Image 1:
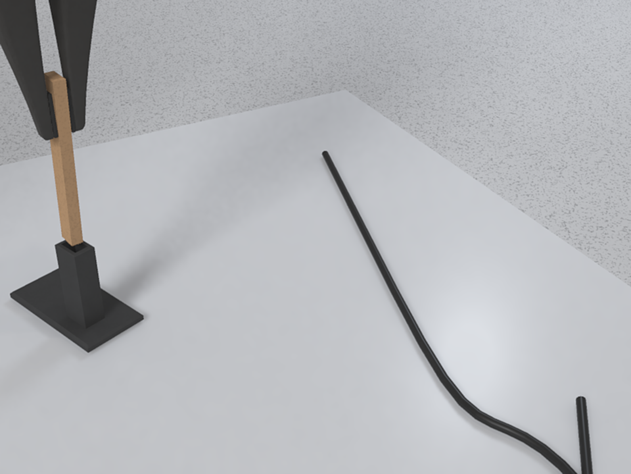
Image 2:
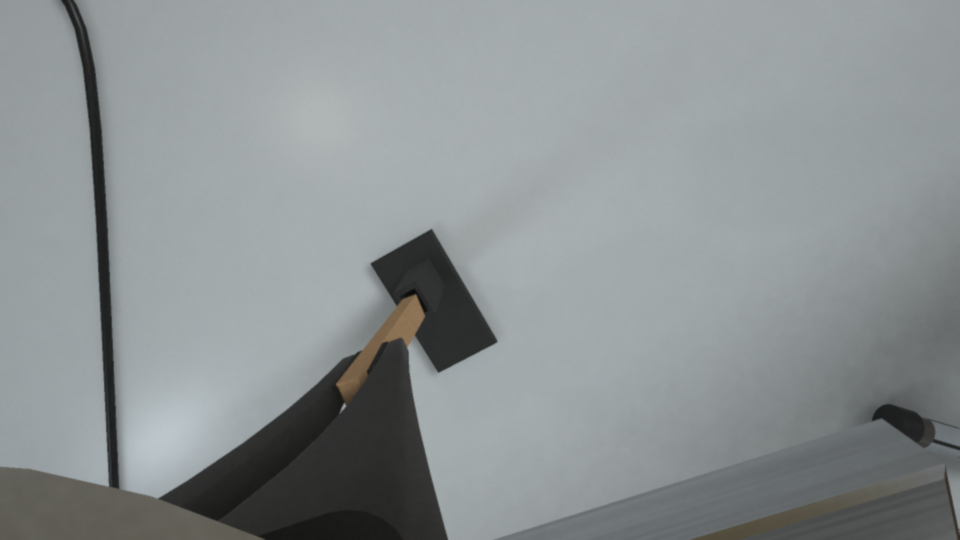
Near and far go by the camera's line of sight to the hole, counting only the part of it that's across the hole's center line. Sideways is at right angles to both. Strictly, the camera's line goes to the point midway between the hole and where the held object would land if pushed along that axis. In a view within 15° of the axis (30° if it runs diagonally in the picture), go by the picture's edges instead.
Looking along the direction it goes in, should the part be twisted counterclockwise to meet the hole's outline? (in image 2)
Yes.

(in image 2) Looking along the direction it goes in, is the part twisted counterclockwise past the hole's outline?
No.

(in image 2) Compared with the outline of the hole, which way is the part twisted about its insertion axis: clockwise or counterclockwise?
It's twisted clockwise.

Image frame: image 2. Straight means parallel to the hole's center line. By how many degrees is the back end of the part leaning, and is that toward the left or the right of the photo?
3°, toward the left.
